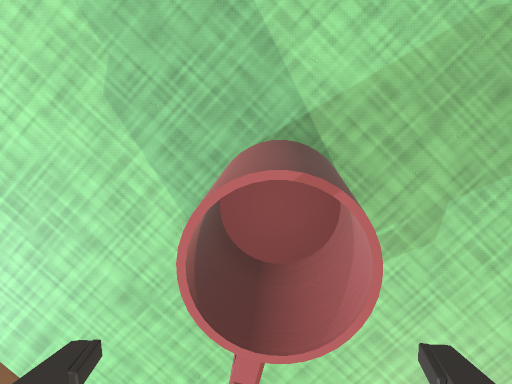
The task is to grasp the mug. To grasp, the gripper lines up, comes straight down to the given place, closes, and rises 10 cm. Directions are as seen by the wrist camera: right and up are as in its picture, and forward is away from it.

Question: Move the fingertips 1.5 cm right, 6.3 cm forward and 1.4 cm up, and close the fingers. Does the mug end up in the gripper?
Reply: Yes.

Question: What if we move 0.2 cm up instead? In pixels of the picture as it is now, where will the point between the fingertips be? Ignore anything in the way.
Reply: [256, 342]

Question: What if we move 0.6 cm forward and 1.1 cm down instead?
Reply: [256, 380]

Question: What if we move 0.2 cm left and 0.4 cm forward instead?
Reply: [250, 344]

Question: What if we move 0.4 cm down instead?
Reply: [256, 362]
